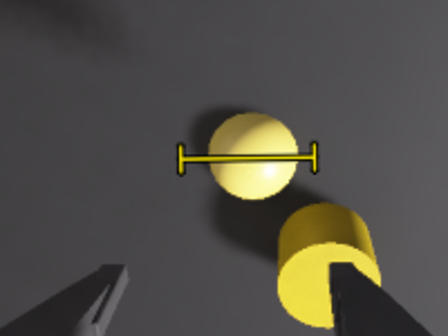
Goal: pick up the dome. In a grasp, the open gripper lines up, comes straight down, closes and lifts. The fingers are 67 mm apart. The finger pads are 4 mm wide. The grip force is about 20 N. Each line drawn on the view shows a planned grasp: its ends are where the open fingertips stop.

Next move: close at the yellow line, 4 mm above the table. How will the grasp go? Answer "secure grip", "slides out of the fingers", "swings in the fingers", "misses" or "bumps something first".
secure grip
